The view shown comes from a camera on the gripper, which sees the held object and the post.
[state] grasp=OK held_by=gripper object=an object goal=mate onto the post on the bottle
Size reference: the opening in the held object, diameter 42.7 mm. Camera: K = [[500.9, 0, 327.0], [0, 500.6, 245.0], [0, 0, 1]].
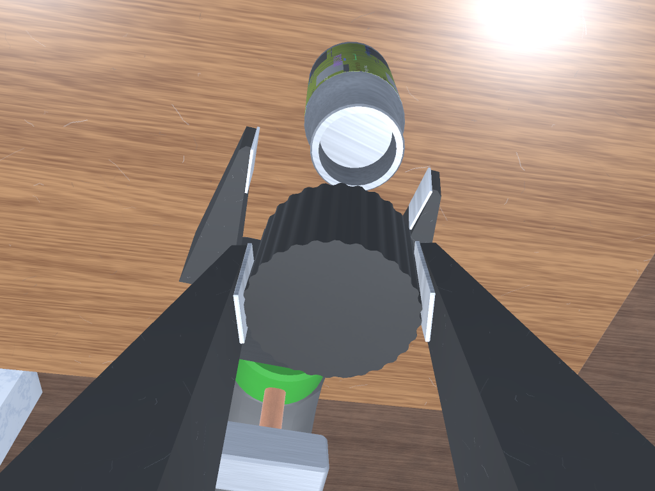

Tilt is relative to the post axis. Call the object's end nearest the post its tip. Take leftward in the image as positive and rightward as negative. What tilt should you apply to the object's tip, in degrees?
3°
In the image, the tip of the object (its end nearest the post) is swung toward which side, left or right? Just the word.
right
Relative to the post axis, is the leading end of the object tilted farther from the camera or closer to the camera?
farther
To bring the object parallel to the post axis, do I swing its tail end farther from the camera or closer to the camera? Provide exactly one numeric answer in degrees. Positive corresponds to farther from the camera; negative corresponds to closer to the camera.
2
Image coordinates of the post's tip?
(357, 151)
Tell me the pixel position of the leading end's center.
(336, 250)
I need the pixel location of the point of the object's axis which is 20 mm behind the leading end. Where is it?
(333, 289)
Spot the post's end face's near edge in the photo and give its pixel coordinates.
(355, 106)
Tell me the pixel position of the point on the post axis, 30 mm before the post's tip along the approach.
(361, 182)
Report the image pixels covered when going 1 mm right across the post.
2.3
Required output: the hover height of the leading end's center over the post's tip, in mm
75.5
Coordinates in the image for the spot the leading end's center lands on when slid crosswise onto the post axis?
(368, 250)
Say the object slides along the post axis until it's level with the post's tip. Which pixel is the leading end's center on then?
(334, 151)
